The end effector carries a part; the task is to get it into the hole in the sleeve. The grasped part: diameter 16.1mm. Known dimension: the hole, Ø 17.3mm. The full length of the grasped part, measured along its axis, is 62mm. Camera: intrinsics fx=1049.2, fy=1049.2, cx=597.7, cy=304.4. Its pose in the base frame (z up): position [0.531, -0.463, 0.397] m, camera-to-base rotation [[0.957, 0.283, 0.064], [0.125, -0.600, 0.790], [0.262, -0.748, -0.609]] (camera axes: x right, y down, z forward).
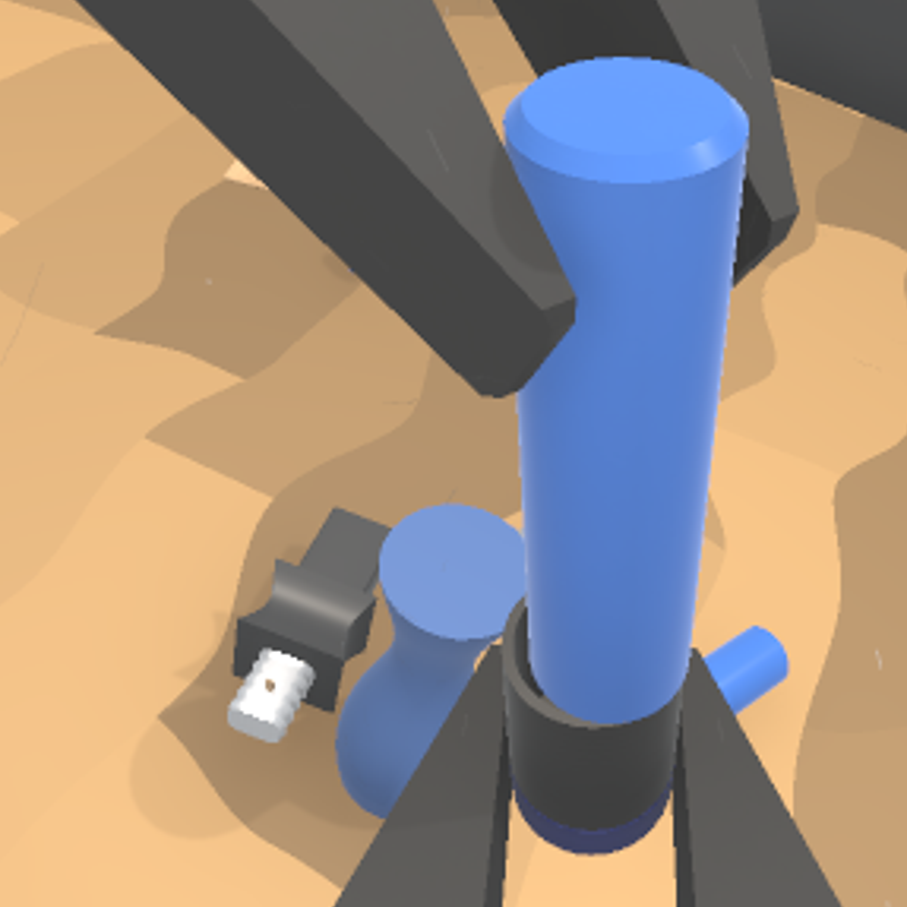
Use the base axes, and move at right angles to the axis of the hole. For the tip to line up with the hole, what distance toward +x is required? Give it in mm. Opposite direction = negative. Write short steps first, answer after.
Move to the right ≈ -1.6 mm, along [0.96, 0.10, 0.25]
Move further from the camera ≈ 4.2 mm, along [-0.10, 0.99, -0.01]
x: -1.6 × 0.96 + 4.2 × -0.1 = -2.0 mm
So: -2.0
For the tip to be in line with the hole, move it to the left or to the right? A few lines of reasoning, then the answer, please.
Tip at (609, 656), hole at (593, 641)
Gap along the axis ≈ 3.7 mm
Pushed straight in, it lands at (608, 677)
Its miss has a component of 15.4 px to the right
Scale that way ≈ 9.53 px/mm
Offset = 15.4 / 9.53 = 1.6 mm
So: left
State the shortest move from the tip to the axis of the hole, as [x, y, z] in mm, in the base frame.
[-2.0, 4.0, -0.5]
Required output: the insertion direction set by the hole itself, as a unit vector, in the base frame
[0.25, 0.01, -0.97]
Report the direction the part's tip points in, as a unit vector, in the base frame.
[0.25, 0.01, -0.97]
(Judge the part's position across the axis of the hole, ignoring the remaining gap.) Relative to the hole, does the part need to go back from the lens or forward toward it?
Back from the lens, 4.2 mm.
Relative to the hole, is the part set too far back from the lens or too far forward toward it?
Too far forward toward the lens, 4.2 mm.
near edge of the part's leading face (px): (608, 718)
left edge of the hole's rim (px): (513, 639)
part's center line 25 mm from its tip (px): (614, 488)
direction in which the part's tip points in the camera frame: [-0.01, 0.79, 0.61]
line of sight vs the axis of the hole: 34 deg
